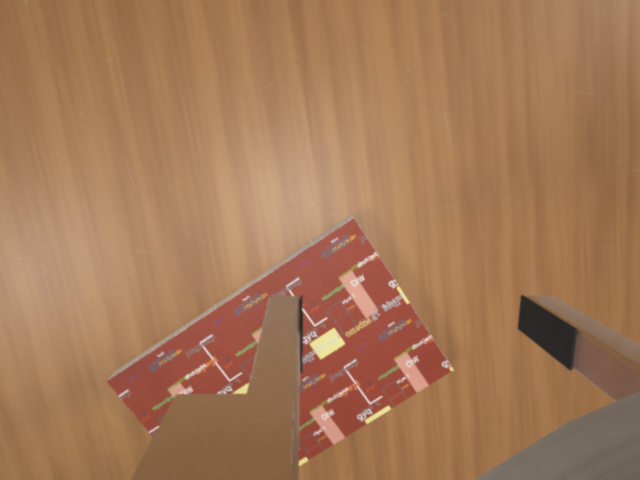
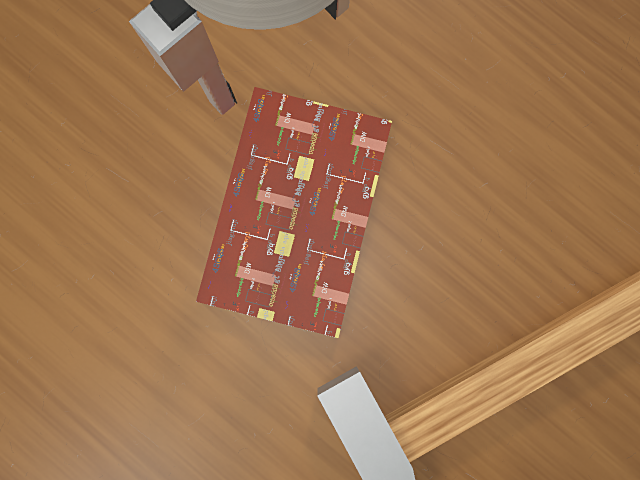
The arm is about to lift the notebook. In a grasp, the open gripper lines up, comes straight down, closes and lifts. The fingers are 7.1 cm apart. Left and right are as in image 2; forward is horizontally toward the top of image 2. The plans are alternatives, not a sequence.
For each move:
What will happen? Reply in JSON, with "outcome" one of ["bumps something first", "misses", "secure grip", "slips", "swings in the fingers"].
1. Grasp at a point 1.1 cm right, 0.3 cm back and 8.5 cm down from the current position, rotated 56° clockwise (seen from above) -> {"outcome": "bumps something first"}
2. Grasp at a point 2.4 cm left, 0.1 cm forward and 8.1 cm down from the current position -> {"outcome": "slips"}
